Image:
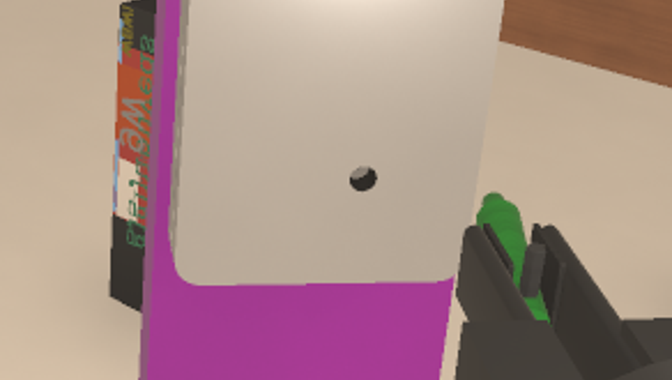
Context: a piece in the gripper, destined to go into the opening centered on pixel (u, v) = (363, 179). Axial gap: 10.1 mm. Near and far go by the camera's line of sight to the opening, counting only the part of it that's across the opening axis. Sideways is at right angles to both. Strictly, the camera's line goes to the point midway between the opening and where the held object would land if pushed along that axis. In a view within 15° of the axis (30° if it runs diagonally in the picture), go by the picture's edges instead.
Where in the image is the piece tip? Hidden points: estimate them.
[493, 202]
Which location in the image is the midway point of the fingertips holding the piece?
[505, 261]
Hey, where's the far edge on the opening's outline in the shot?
[369, 189]
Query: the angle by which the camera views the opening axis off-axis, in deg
29
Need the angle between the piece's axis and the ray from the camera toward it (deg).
30
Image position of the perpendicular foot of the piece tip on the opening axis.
[374, 201]
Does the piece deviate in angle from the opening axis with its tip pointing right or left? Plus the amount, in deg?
9 degrees right
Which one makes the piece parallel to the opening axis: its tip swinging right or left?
left
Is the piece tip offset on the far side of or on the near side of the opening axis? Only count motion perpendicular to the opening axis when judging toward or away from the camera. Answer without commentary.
far side
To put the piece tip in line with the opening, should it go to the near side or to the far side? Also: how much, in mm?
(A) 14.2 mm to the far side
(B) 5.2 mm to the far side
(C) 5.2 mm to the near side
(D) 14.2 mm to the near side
D
